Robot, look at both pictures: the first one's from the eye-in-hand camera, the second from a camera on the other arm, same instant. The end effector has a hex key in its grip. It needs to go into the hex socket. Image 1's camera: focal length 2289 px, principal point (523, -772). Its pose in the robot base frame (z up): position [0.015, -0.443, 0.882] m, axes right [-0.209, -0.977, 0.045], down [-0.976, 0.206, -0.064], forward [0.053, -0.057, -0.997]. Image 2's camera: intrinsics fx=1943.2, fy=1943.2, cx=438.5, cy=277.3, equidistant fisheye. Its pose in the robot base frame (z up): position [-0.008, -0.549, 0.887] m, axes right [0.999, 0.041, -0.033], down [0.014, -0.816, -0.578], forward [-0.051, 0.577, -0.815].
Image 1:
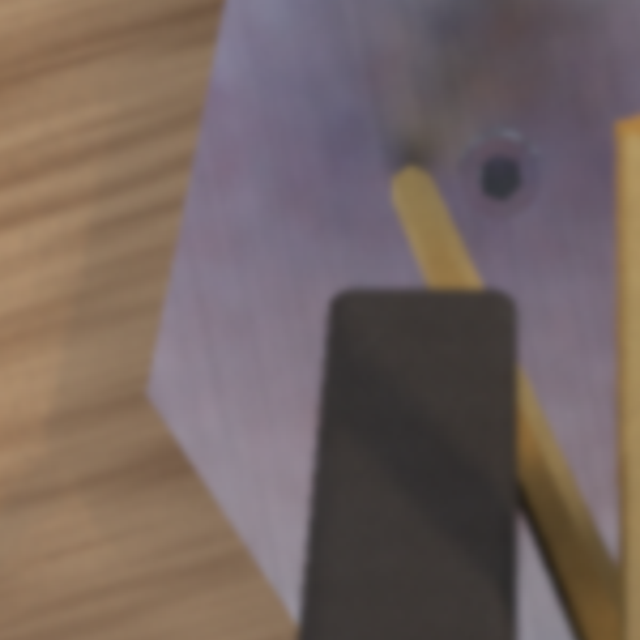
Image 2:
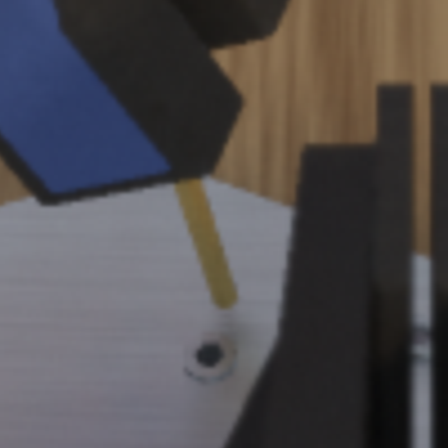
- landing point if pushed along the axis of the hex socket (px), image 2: (227, 307)
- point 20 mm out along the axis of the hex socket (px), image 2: (183, 244)
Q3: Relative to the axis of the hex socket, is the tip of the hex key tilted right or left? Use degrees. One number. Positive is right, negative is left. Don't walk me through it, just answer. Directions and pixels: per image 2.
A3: 3
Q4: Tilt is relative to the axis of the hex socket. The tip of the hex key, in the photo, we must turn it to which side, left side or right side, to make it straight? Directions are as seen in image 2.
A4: left
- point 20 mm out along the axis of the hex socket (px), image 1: (511, 288)
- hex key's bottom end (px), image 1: (411, 187)
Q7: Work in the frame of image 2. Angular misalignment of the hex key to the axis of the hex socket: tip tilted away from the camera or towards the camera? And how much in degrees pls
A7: 8 deg away
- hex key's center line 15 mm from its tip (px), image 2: (204, 233)
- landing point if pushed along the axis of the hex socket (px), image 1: (411, 178)
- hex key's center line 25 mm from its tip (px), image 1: (470, 321)
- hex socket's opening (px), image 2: (209, 354)
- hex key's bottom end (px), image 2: (225, 298)
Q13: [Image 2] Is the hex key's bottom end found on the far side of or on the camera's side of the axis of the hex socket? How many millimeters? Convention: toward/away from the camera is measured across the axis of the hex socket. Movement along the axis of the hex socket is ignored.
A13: 5.6 mm to the far side
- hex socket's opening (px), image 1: (500, 177)
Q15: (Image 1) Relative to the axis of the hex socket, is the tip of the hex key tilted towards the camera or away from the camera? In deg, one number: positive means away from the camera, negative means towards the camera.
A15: 1
